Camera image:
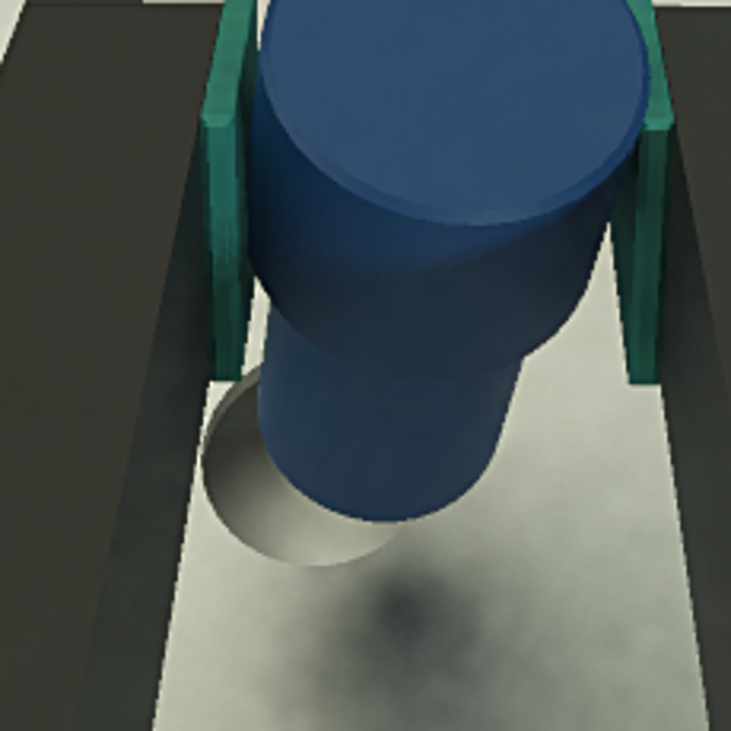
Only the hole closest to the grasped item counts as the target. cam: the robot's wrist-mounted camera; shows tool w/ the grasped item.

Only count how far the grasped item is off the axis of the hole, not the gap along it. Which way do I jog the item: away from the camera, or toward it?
away

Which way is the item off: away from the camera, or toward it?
toward

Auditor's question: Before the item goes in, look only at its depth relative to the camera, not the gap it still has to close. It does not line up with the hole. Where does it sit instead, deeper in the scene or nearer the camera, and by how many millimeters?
Nearer the camera, 3.8 mm

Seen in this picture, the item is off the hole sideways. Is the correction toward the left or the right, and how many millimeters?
Toward the left, 4.2 mm

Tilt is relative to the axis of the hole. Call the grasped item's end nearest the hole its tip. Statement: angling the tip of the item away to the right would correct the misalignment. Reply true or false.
true
